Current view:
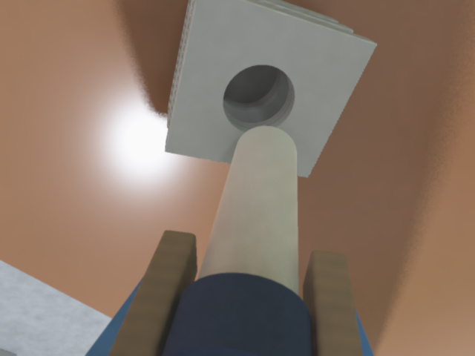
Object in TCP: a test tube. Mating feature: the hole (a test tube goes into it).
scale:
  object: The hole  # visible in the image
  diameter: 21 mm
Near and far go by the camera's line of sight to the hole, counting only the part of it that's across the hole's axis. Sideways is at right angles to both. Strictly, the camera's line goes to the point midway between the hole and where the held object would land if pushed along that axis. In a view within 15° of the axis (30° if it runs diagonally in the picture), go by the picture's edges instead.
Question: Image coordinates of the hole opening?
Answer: [259, 101]
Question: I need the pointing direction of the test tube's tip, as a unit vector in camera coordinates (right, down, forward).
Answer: [0.14, -0.57, 0.81]
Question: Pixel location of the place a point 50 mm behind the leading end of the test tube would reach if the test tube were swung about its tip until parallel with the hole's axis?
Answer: [324, 306]
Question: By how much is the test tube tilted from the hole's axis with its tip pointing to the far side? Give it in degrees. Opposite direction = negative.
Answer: 8
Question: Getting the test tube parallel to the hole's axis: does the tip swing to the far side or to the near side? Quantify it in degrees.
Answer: near side, 8°
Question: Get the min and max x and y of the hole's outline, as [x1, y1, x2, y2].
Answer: [223, 65, 294, 133]
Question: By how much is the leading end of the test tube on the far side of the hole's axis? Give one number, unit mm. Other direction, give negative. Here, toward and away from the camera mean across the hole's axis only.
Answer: 12
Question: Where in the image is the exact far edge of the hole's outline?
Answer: [270, 130]
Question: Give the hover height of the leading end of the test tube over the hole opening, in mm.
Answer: 7 mm
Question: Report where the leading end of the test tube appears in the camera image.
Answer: [266, 151]
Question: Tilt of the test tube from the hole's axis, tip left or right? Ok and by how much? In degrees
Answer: right, 14°
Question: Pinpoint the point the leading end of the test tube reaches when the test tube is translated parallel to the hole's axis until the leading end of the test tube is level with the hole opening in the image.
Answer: [261, 139]
